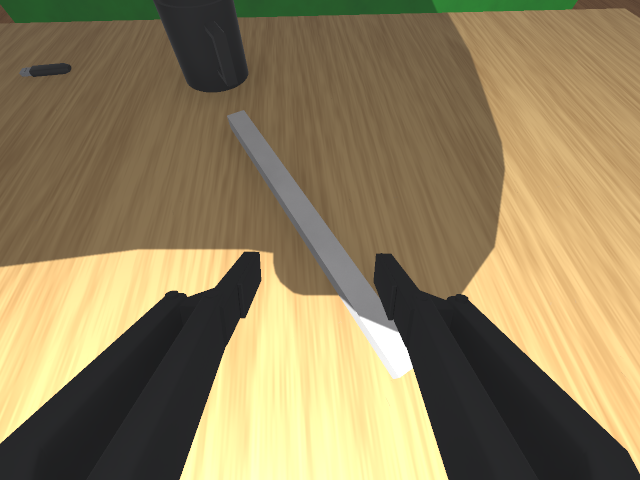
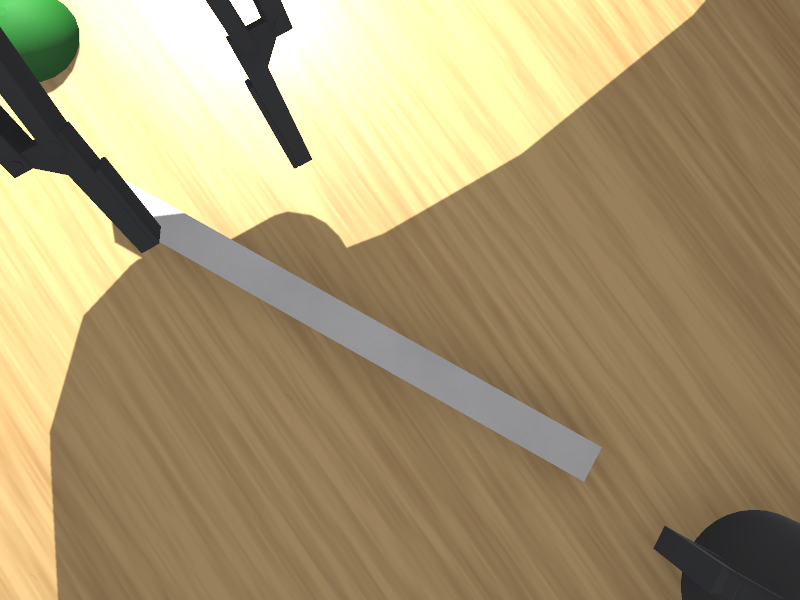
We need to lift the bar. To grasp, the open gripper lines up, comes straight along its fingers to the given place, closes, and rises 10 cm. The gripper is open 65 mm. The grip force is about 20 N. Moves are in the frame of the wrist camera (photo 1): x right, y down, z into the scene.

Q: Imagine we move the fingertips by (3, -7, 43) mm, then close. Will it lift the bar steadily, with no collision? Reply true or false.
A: false
